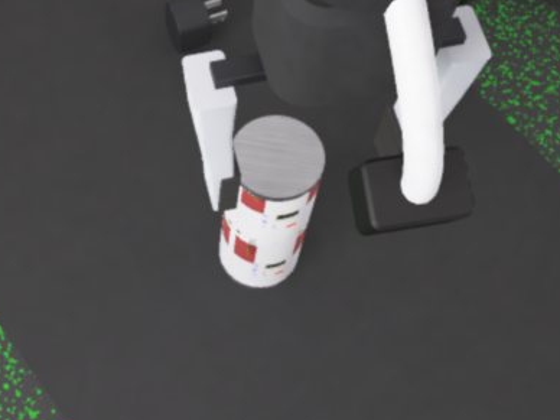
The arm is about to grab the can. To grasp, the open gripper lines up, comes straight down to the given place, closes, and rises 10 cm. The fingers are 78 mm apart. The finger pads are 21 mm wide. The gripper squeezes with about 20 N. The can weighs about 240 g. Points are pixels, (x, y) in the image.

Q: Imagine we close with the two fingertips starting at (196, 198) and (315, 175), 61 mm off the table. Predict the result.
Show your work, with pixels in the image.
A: Way in: clear.
The fingers overlap it by 73 mm from their tips.
Width at the pads: 49 mm
Once gripped, the pads press on it about 20° from head-on.
Weight: about 240 g
Center of mass: (266, 209), 20 mm horizontally from the middle of where it's gripped
The pads can hold that.
Answer: It's held firmly, and lifts cleanly.
